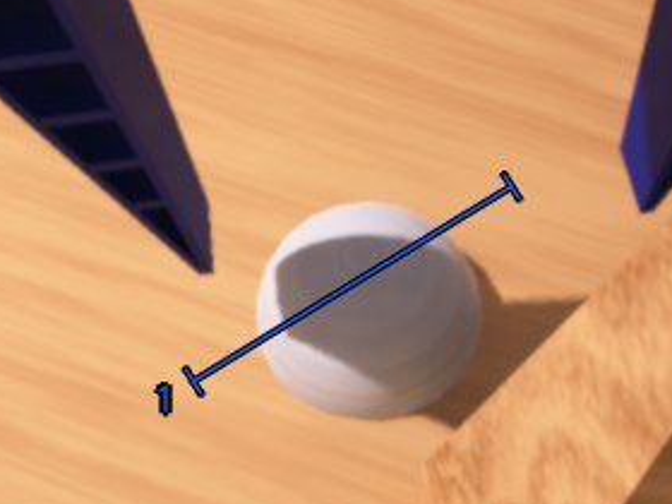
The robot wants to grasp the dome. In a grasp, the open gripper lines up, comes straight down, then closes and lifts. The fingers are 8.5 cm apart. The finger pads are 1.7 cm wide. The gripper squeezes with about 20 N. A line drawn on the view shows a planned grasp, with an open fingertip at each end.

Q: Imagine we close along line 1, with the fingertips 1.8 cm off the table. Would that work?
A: No
